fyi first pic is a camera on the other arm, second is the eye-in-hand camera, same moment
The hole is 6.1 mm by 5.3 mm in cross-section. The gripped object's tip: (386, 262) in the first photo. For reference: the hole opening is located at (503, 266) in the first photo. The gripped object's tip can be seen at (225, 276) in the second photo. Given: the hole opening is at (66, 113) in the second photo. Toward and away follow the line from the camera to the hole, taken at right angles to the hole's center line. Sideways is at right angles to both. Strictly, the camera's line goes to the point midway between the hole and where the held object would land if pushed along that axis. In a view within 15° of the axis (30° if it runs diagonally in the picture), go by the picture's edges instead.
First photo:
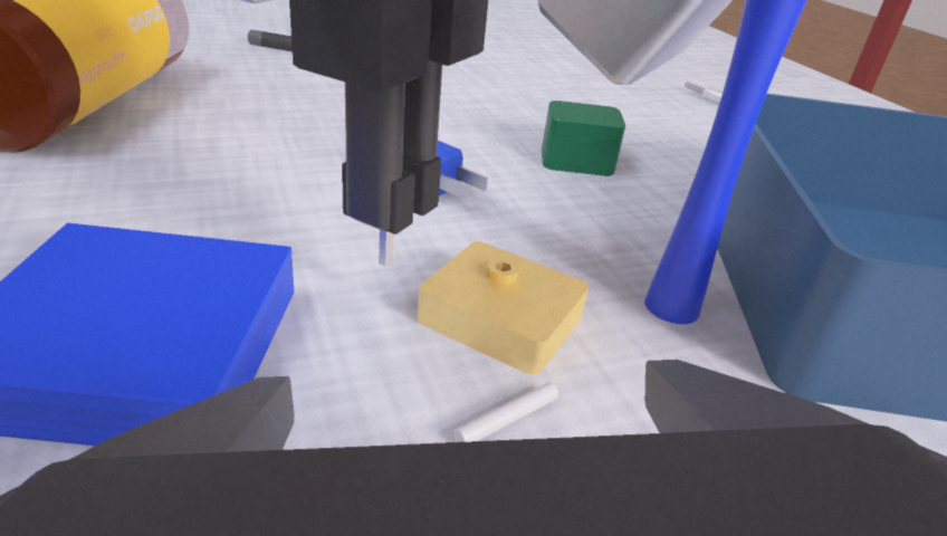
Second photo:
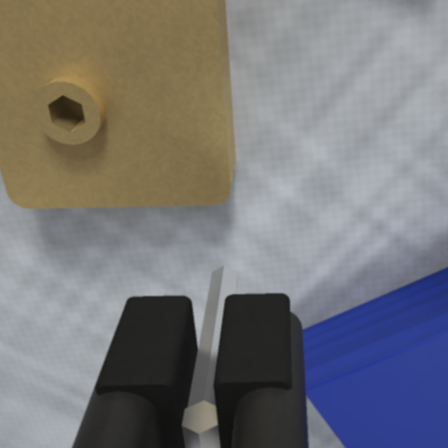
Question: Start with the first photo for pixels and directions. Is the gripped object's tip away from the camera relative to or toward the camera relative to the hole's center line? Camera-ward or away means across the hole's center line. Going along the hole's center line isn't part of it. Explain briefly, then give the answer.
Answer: The first photo: tip at (386, 262), hole at (503, 266)
The second photo: tip at (225, 276), hole at (66, 113)
Let g be the gap along the axis, d the offset away from the first photo's camera, and s the offset to the right in the first photo
s ≈ -38.7 mm
In the first photo it looks -4.4 mm out along the axis: 0.84 g + 0.54 d + 0.06 s = -4.4
In the second photo it looks 3.3 mm out along the axis: 0.46 g + 0.87 d - 0.18 s = 3.3
Solving: g = 0.4 mm, d = -4.4 mm
=> Toward

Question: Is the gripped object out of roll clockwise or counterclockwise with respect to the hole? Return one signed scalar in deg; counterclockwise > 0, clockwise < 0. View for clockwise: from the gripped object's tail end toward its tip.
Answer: 0

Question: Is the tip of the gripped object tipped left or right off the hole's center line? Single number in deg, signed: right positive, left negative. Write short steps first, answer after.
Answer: Tip at (386, 262)
10 mm back along its center line: (387, 236)
If it were straight, that would be at (387, 236)
The difference has a component of 0.0 px left
At about 3.15 px/mm, that's 0.0 / 3.15 = 0.0 mm
Its tail end leans asin(0.0 / 10) = 0° that way
=> 0
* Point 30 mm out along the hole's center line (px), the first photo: (515, 186)
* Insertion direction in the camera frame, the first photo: [-0.10, 0.83, 0.55]
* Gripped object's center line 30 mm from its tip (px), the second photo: (207, 402)
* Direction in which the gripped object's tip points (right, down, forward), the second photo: [-0.03, -0.49, 0.87]
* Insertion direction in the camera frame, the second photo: [-0.03, -0.49, 0.87]
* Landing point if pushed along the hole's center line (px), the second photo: (225, 275)
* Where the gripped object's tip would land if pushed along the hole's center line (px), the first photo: (386, 263)

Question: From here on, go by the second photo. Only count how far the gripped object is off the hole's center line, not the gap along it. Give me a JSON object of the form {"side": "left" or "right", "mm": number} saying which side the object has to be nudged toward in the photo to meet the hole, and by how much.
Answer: {"side": "left", "mm": 34.4}
